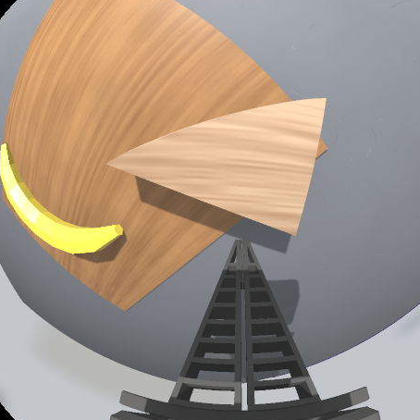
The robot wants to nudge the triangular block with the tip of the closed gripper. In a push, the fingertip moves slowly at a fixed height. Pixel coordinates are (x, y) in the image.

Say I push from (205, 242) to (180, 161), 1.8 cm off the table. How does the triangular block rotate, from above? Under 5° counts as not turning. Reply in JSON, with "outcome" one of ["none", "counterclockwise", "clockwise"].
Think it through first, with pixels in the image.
In the image, it goes mostly up.
The center of mass is at (238, 158).
The push's line passes left of the center of mass.
Pushing up, left of the center of mass, turns it clockwise.
Answer: {"outcome": "clockwise"}
